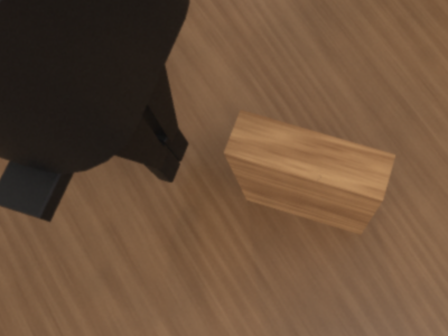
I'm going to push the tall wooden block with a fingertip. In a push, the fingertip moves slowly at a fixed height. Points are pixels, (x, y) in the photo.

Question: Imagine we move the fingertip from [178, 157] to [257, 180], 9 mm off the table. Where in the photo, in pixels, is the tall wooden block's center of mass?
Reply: [309, 181]

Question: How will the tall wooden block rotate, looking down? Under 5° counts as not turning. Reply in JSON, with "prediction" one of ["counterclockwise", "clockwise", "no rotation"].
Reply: {"prediction": "no rotation"}
